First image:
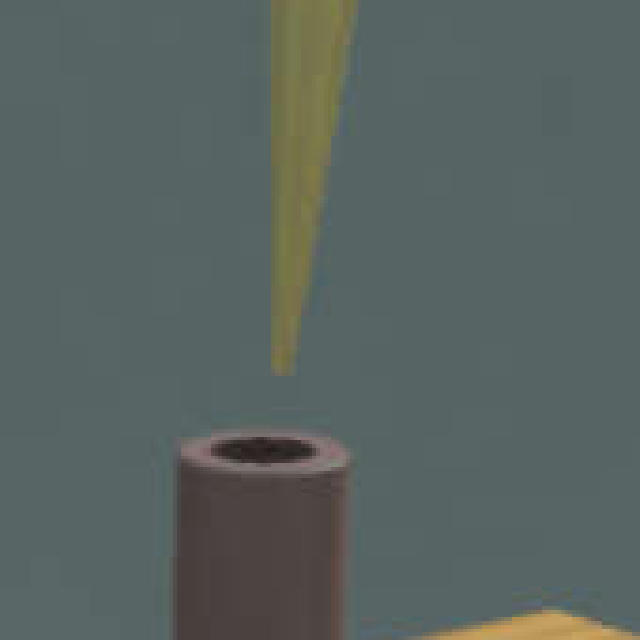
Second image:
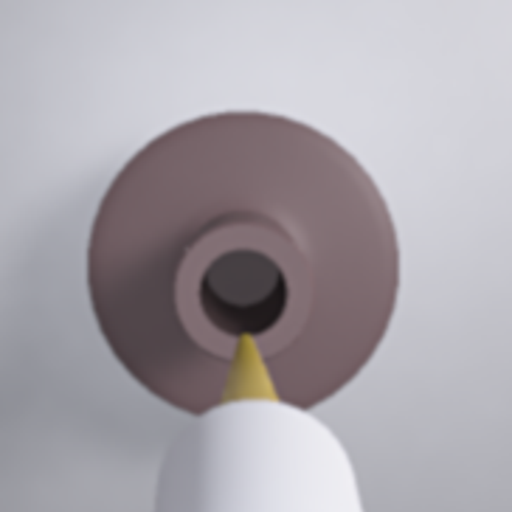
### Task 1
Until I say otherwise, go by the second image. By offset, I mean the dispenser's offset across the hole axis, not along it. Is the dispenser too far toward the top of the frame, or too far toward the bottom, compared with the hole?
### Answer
Too far toward the bottom

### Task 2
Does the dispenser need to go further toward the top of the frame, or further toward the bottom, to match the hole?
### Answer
Further toward the top

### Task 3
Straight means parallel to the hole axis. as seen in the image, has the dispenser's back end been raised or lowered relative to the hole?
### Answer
it's been lowered.
